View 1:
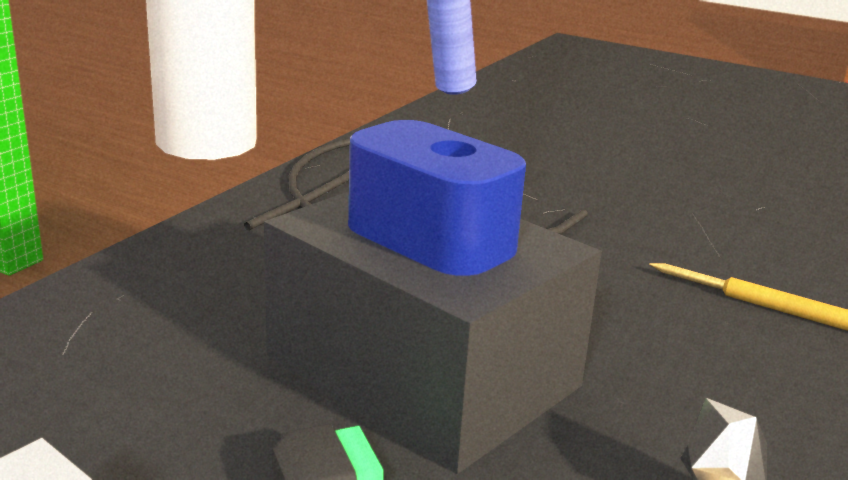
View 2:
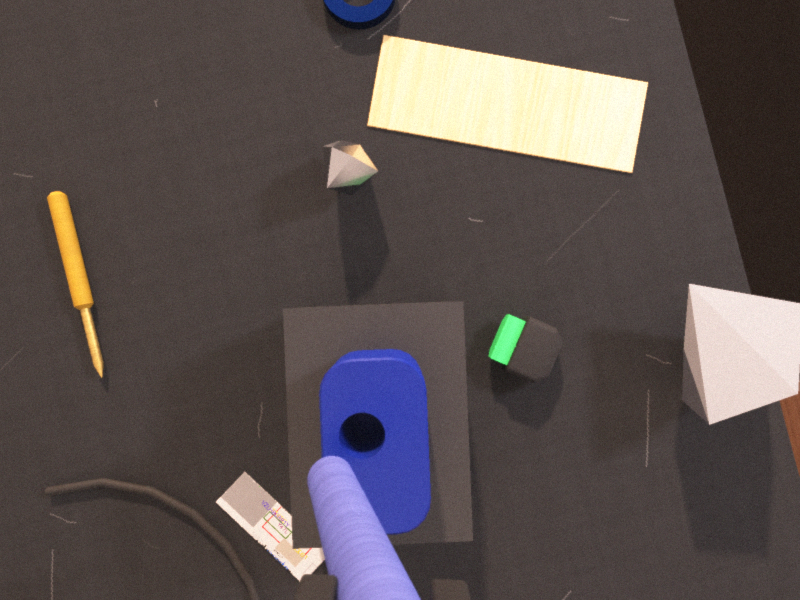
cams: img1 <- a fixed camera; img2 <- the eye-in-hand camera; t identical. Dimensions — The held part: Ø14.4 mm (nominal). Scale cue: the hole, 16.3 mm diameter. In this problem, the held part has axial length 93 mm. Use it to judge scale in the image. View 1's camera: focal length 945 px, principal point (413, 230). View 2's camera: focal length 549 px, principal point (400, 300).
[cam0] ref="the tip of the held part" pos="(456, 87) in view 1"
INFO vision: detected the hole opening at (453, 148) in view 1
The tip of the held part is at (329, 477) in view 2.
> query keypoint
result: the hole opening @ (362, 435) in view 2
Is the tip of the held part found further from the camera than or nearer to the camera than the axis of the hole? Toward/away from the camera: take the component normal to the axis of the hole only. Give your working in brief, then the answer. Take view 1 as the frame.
View 1: tip at (456, 87), hole at (453, 148)
View 2: tip at (329, 477), hole at (362, 435)
Let g be the gap along the axis, d the offset away from view 1's camera, and s the offset to the right in view 1
s ≈ -0.4 mm
In view 1 it looks 21.5 mm out along the axis: 0.94 g + 0.35 d = 21.5
In view 2 it looks 14.8 mm out along the axis: 0.25 g + 0.8 d - 0.55 s = 14.8
Solving: g = 18.2 mm, d = 12.5 mm
=> Further
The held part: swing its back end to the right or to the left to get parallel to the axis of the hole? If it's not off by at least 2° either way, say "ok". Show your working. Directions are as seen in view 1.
Tip at (456, 87)
30 mm back along its center line: (449, 7)
If it were straight, that would be at (462, 2)
The difference has a component of 12.8 px to the left
At about 2.96 px/mm, that's 12.8 / 2.96 = 4.3 mm
Its back end leans asin(4.3 / 30) = 8° that way, so its tip points to the right
=> Right
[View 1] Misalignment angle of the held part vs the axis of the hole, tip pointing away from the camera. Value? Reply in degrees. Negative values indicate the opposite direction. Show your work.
If it were straight, the held part would be seen about 73° from end-on
It's seen about 63° from end-on
Its back end leans 73 - 63 = 10° nearer to the camera, so its tip points further from the camera
=> 10
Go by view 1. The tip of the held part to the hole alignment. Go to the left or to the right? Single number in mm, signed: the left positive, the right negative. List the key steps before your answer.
Tip at (456, 87), hole at (453, 148)
Gap along the axis ≈ 18.3 mm
Pushed straight in, it lands at (453, 136)
Its miss has a component of 1.2 px to the left
Scale that way ≈ 2.81 px/mm
Offset = 1.2 / 2.81 = 0.4 mm
=> -0.4
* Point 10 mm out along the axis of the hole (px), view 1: (455, 121)
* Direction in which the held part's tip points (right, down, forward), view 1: [0.11, 0.81, 0.57]
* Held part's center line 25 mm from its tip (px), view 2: (340, 504)
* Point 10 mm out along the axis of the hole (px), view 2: (360, 443)
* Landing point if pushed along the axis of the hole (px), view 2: (336, 460)
